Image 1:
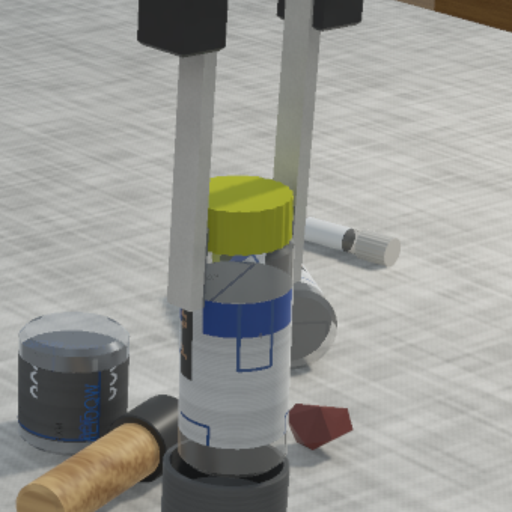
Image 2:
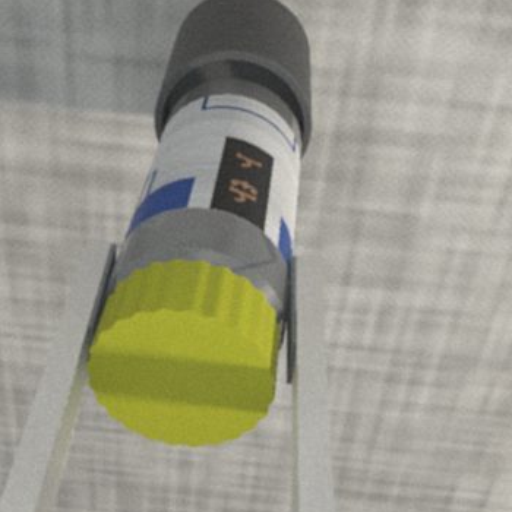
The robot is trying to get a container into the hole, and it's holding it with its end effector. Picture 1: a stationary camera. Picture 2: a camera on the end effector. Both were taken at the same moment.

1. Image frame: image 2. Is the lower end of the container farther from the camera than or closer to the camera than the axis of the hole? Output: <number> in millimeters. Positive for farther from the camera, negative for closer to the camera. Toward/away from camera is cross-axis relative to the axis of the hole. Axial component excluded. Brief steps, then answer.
Image 2: leading end at [233, 137], hole at [232, 126]
Image 1: leading end at [232, 456], hole at [226, 461]
Let g be the gap along the axis, d the offset away from image 2's camera, and s the offset to the right in image 2
s ≈ 0.6 mm
In image 2 it looks 2.4 mm out along the axis: 0.47 g + 0.88 d = 2.4
In image 1 it looks 1.5 mm out along the axis: 0.9 g - 0.33 d + 0.28 s = 1.5
Solving: g = 2.1 mm, d = 1.6 mm
Answer: +1.6

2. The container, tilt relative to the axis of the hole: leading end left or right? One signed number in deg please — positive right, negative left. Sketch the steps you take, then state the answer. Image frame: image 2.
Leading end at [233, 137]
50 mm back along its center line: [204, 272]
If it were straight, that would be at [216, 273]
The difference has a component of 12.0 px left
At about 5.66 px/mm, that's 12.0 / 5.66 = 2.1 mm
Its rear end leans asin(2.1 / 50) = 2° that way, so its leading end points right
Answer: +2
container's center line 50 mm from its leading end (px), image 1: [236, 290]
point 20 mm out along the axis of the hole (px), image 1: [230, 395]
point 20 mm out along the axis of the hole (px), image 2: [226, 172]
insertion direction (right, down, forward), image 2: [0.06, -0.60, 0.80]
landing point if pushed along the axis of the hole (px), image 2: [234, 133]
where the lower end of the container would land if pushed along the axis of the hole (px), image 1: [231, 462]

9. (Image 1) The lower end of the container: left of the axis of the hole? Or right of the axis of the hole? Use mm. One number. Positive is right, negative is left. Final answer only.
+1.6
